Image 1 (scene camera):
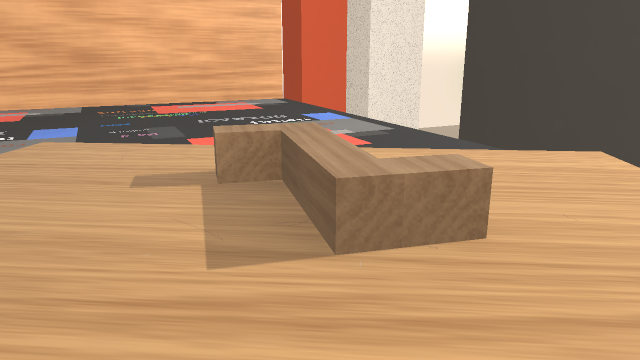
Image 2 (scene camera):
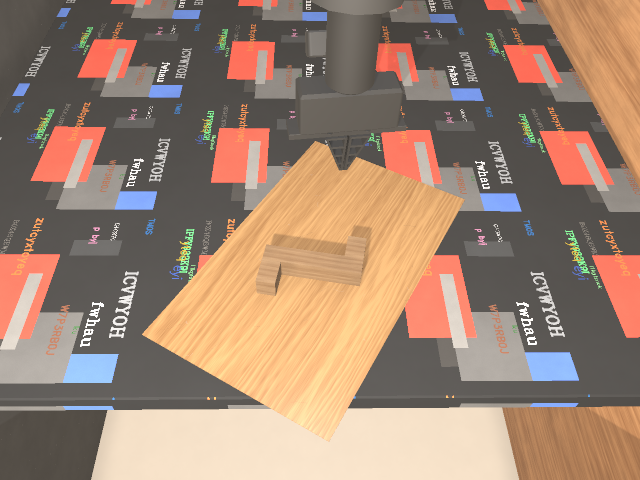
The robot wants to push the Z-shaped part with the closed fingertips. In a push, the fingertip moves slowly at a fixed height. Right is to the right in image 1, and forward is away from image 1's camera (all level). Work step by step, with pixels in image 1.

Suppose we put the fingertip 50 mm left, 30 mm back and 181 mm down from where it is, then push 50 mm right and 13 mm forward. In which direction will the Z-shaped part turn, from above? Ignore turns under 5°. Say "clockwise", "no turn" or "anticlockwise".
Center of mass: [322, 170]
Path: [215, 186] to [326, 178]
Looking along the push, its line passes 13 mm left of the center of mass.
Pushing on the left turns it clockwise.
Answer: clockwise
